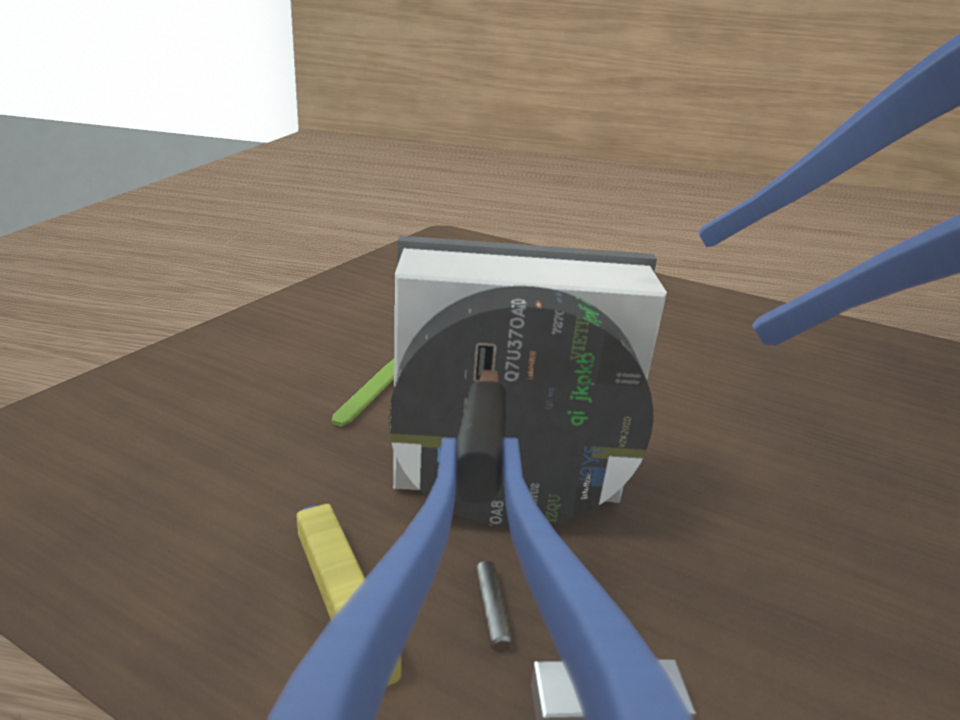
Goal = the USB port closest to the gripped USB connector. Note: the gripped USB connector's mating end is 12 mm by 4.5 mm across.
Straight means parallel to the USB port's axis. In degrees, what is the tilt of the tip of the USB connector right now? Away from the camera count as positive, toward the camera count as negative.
+11°
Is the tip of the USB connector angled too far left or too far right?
Too far right
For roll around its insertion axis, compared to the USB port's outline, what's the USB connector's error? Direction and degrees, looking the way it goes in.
Counterclockwise 4°
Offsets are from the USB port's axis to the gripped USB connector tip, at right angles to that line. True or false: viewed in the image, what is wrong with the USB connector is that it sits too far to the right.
True
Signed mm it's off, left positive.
-1.4 mm
